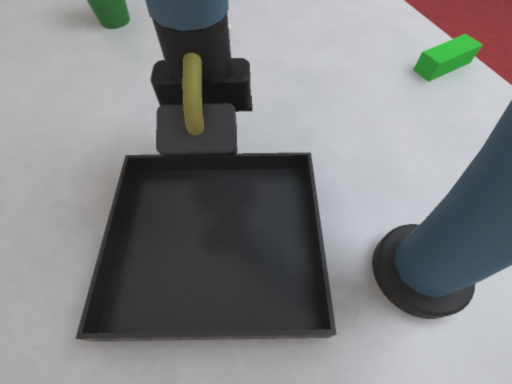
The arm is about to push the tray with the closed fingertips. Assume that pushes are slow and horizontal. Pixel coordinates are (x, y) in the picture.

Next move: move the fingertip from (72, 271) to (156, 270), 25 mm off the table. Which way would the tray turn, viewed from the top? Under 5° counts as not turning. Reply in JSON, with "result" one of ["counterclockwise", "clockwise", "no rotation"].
{"result": "counterclockwise"}
